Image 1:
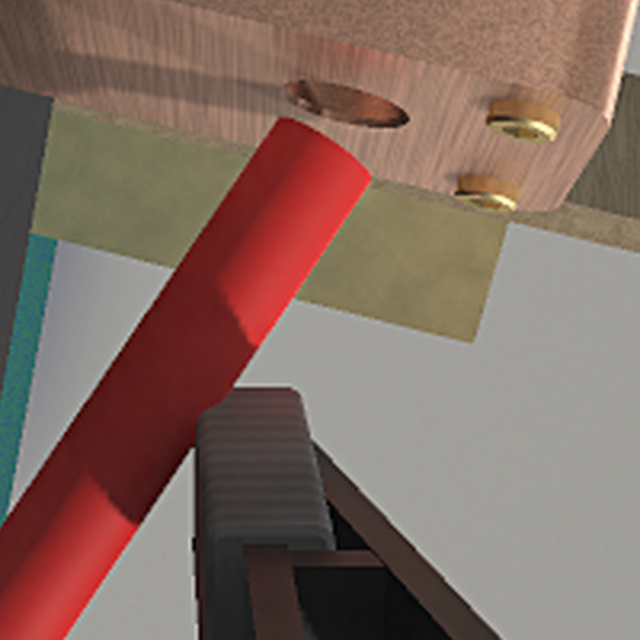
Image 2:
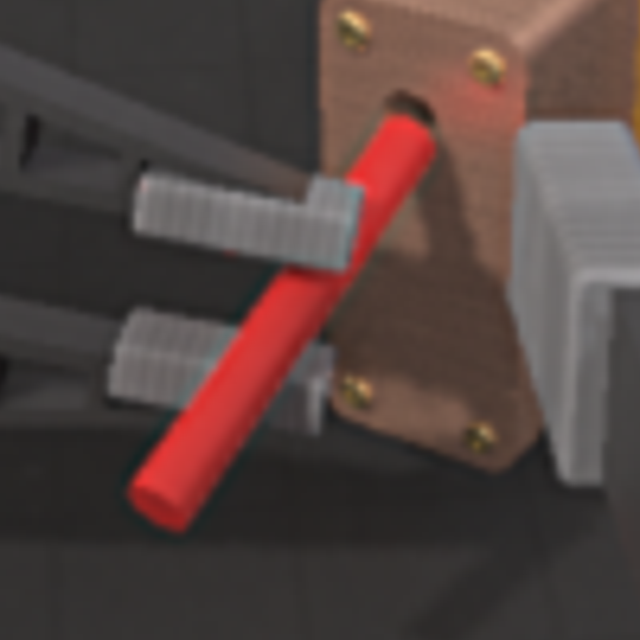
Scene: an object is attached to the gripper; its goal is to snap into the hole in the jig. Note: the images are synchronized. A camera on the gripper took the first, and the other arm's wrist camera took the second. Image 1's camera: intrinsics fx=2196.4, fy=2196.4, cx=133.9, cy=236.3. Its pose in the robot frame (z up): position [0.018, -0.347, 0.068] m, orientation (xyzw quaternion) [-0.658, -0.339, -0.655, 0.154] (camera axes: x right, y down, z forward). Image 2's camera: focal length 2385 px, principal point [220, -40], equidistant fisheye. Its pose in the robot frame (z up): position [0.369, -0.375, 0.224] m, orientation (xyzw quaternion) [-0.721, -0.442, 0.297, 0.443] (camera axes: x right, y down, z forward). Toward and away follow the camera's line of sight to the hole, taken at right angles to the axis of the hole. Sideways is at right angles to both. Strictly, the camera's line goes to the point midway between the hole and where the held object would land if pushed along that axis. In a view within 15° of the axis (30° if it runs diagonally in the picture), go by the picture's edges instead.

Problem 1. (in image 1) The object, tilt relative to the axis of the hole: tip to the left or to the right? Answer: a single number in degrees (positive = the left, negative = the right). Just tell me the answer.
-19.2

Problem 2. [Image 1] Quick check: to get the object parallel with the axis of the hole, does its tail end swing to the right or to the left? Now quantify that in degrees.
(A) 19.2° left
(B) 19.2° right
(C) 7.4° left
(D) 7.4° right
B

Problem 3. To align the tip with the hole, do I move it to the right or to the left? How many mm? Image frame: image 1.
right, 1 mm

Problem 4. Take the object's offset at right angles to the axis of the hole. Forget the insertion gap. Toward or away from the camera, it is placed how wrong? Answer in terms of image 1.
Too far away from the camera

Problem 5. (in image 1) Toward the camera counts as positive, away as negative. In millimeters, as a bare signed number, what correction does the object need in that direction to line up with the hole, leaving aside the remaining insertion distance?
2
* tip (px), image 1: [324, 149]
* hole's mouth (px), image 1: [343, 104]
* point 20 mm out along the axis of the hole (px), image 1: [274, 379]
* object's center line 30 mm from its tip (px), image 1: [85, 504]
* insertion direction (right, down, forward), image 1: [0.26, -0.95, 0.19]
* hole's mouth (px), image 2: [409, 122]
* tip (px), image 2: [409, 139]
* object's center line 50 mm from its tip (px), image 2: [216, 422]
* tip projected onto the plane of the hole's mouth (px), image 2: [421, 129]
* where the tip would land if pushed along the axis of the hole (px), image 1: [334, 109]
